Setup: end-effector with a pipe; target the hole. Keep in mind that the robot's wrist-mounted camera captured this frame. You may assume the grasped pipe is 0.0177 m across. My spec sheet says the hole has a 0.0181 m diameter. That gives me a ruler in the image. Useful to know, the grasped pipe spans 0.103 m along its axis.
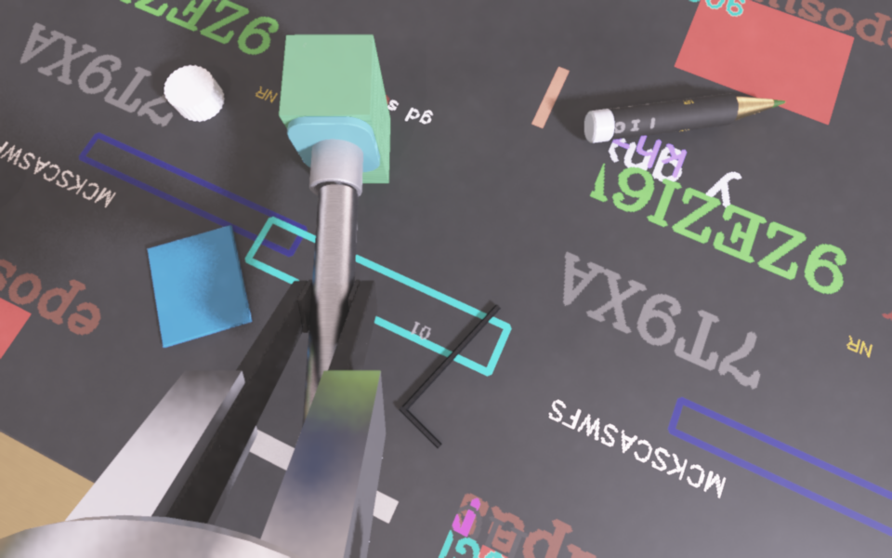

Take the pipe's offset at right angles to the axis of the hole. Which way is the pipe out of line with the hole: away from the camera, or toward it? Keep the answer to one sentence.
It is out of line toward the camera.
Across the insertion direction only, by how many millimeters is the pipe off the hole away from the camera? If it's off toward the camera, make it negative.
-2 mm
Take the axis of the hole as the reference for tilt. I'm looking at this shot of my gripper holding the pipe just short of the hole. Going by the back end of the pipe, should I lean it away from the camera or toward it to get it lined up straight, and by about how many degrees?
Away from the camera, 6°
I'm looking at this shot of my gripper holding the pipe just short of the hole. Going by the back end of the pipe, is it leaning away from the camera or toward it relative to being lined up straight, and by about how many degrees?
Toward the camera, 6°
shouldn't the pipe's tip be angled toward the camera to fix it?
yes
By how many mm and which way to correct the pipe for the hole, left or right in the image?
1 mm left
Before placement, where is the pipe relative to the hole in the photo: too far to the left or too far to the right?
It's too far to the right.
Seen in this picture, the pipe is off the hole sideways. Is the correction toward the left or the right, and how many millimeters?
Toward the left, 1 mm
